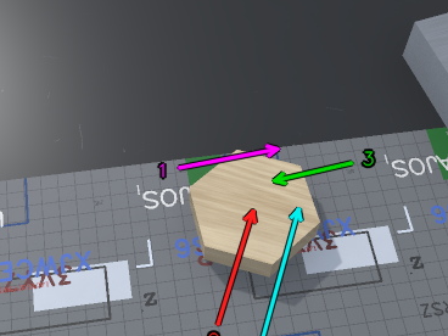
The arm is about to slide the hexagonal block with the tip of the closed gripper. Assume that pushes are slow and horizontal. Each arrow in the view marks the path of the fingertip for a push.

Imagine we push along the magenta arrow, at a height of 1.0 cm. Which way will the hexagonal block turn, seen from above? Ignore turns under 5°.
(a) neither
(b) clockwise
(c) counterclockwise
b
